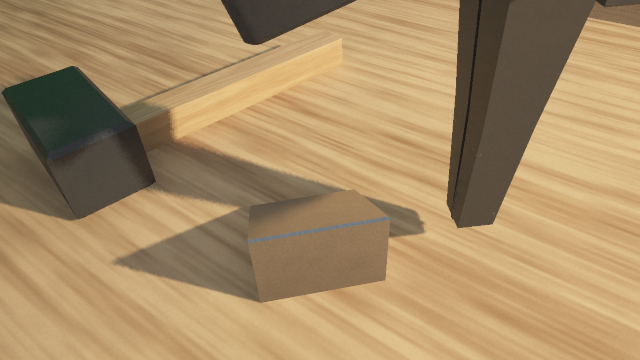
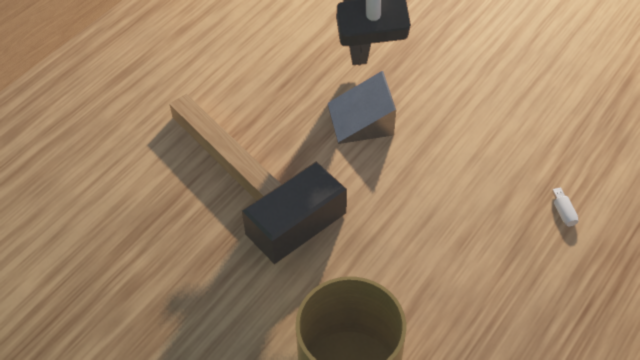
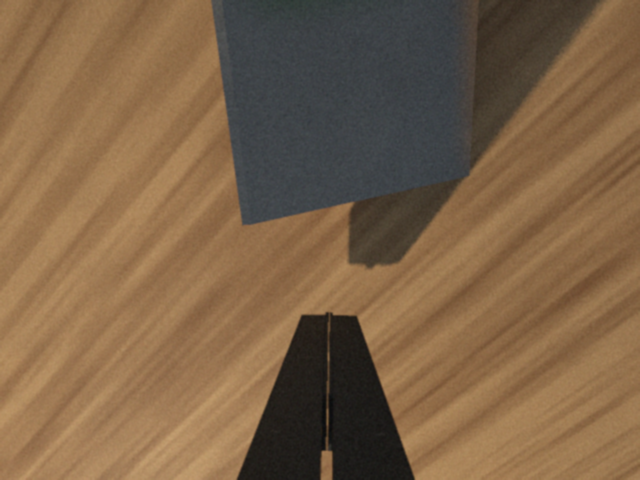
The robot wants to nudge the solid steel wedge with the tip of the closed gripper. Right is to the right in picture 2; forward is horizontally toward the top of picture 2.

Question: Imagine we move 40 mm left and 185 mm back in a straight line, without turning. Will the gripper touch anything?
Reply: Yes
